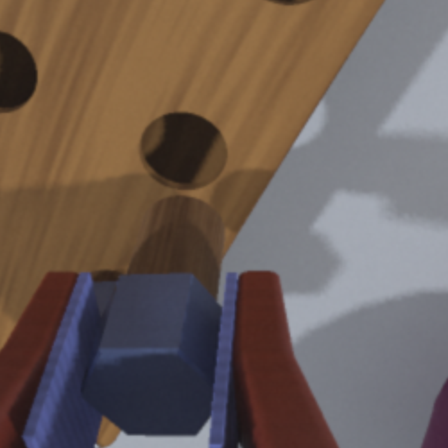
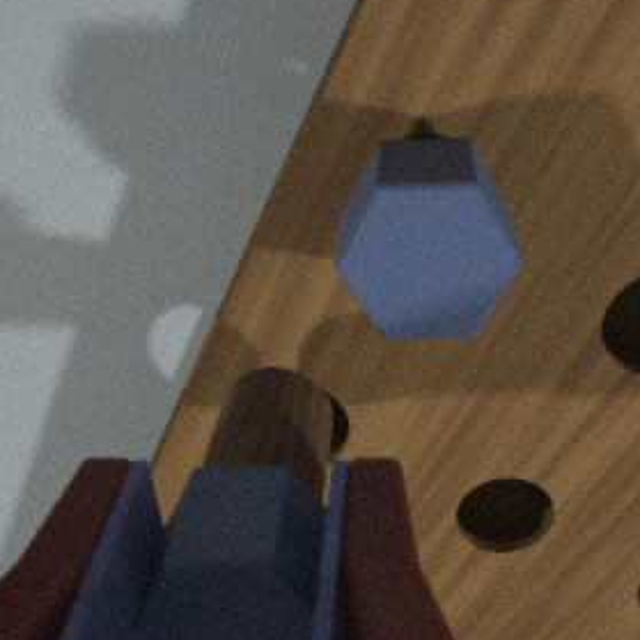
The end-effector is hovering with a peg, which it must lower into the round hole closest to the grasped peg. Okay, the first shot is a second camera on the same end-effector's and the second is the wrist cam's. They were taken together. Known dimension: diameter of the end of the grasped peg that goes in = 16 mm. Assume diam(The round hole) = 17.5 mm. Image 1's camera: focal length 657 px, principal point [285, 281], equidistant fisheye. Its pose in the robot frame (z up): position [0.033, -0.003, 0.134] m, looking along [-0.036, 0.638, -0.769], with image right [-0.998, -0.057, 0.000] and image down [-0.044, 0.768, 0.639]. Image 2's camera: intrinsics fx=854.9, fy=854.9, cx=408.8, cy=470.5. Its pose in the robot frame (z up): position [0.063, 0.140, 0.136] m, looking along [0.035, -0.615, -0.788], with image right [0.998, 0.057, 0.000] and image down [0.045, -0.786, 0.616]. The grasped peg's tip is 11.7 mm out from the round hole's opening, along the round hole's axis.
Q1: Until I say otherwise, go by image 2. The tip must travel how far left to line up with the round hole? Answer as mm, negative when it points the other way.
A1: -3.2

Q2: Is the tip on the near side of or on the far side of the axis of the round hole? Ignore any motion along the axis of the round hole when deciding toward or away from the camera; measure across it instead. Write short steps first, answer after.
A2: Image 2: tip at [277, 414], round hole at [296, 428]
Image 1: tip at [183, 231], round hole at [182, 152]
Let g be the gap along the axis, d the offset away from image 2's camera, and s the offset to the right in image 2
s ≈ -3.2 mm
In image 2 it looks -1.4 mm out along the axis: 0.59 g + 0.81 d + 0.02 s = -1.4
In image 1 it looks 14.4 mm out along the axis: 0.49 g - 0.87 d + 0.06 s = 14.4
Solving: g = 11.7 mm, d = -10.2 mm
Answer: near side

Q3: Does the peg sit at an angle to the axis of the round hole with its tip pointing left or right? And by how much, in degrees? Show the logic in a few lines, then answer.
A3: Tip at [277, 414]
30 mm back along its center line: [246, 558]
If it were straight, that would be at [246, 558]
The difference has a component of 0.0 px left
At about 8.63 px/mm, that's 0.0 / 8.63 = 0.0 mm
Its rear end leans asin(0.0 / 30) = 0° that way
Answer: 0°
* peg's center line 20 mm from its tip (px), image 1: [168, 301]
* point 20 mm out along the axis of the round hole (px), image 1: [167, 208]
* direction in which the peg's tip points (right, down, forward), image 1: [0.00, -0.64, 0.77]
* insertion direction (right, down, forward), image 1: [0.00, -0.64, 0.77]
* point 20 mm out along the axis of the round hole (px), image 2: [282, 507]
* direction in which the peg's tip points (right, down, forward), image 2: [0.00, -0.62, 0.79]
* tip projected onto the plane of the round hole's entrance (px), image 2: [287, 372]
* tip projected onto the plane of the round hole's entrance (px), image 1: [190, 197]
